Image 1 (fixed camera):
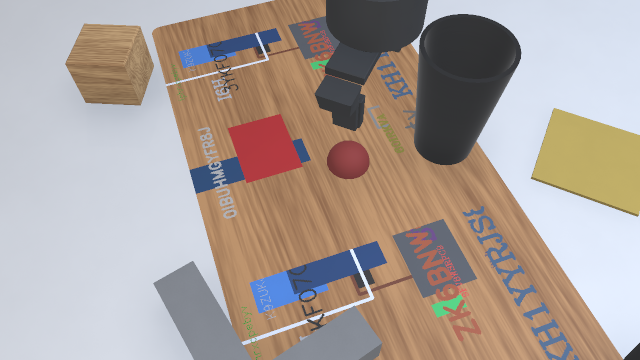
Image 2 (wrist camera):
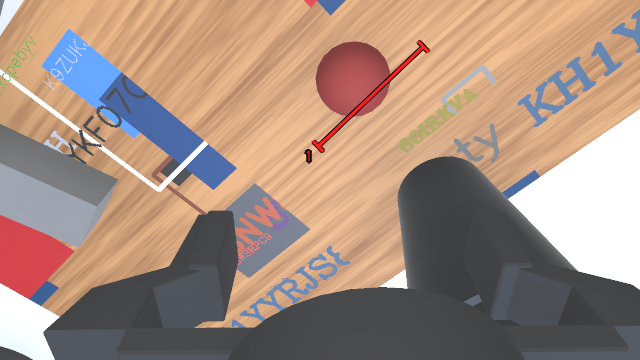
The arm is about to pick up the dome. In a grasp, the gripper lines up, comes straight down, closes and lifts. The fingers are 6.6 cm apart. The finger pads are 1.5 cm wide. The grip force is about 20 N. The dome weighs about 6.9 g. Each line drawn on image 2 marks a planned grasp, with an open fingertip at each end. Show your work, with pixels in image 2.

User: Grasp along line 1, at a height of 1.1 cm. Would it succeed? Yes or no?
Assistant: Open fingertips: [318, 146] and [423, 46]
Way in: clear.
The fingers overlap it by 0.6 cm from their tips.
They meet a corner or a slope.
That's too steep for friction to hold.
Answer: No
